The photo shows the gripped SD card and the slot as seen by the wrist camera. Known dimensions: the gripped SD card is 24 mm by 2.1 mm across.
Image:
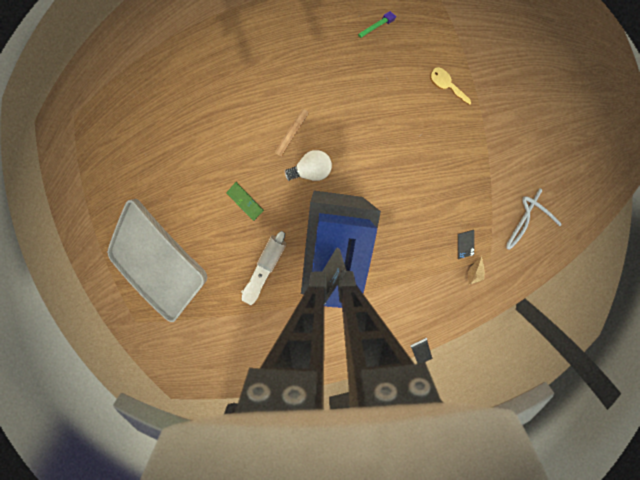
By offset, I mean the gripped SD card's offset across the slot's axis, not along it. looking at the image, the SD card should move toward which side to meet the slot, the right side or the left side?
the right side
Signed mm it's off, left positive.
12.8 mm
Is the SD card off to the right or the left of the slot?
It's off to the left.
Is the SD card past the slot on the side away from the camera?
Yes
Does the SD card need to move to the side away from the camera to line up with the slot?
No
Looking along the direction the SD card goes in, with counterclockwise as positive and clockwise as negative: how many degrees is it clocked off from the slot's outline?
-22.0°
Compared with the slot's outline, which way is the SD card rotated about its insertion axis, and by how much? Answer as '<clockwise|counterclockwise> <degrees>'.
clockwise 22.0
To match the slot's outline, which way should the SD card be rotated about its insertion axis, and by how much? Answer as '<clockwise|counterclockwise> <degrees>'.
counterclockwise 22.0
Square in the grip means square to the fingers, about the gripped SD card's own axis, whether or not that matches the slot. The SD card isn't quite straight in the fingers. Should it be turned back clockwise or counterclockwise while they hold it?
It should be turned back counterclockwise, 30.4 degrees.
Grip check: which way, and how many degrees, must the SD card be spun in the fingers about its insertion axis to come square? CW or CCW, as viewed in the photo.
CCW 30.4°
